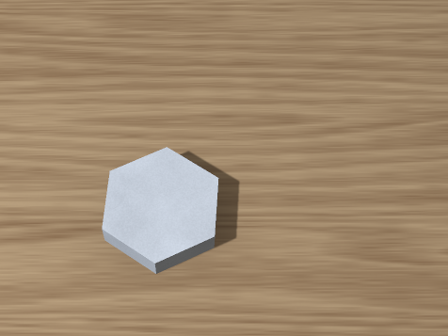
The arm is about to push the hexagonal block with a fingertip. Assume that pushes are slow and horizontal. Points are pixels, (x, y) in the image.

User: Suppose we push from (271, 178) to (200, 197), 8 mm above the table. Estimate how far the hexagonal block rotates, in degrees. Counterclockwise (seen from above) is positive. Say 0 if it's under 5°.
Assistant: 0
